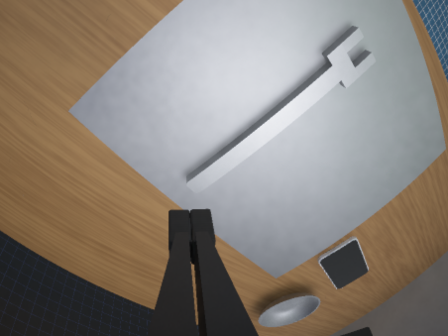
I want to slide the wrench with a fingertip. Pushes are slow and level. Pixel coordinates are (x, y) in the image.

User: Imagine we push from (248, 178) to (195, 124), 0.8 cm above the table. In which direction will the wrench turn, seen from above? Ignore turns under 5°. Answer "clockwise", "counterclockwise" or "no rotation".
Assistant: clockwise
